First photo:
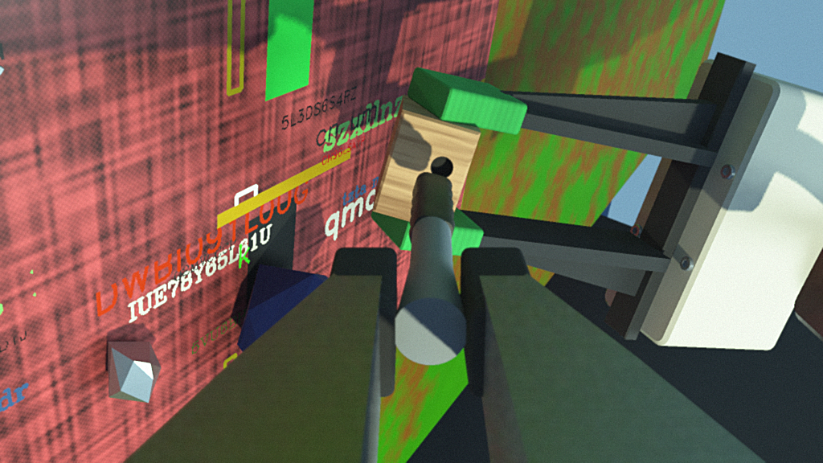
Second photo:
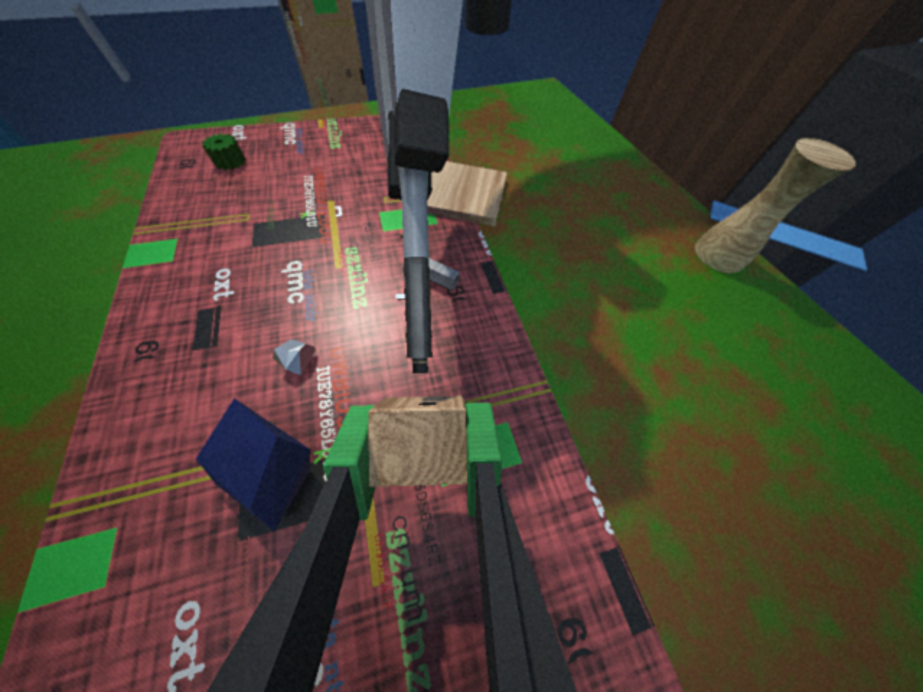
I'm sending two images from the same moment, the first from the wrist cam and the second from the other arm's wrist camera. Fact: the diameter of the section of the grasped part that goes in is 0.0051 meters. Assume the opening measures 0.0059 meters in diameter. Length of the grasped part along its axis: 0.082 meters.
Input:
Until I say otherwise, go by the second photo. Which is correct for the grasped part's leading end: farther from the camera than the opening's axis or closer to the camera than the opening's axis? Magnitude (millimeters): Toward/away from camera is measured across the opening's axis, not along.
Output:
Farther, 2 mm

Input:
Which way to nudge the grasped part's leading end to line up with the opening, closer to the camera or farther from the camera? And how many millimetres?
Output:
Closer, 2 mm

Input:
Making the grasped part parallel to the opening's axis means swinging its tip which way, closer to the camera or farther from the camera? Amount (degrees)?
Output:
Farther, 1°

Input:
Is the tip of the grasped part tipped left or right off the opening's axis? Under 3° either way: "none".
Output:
none
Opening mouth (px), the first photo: [441, 167]
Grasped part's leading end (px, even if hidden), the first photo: [432, 184]
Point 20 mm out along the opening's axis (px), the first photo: [444, 188]
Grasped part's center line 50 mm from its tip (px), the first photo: [431, 257]
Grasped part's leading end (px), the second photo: [420, 373]
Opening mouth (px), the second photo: [428, 403]
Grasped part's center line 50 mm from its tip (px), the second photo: [415, 222]
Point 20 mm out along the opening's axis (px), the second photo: [427, 342]
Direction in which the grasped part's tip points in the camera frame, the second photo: [0.04, 1.00, -0.02]
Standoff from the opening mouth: 10 mm
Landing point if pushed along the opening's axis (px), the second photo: [420, 402]
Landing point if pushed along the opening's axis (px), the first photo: [431, 174]

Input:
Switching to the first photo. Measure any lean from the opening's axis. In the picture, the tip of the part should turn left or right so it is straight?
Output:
left

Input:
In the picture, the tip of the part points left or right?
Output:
right
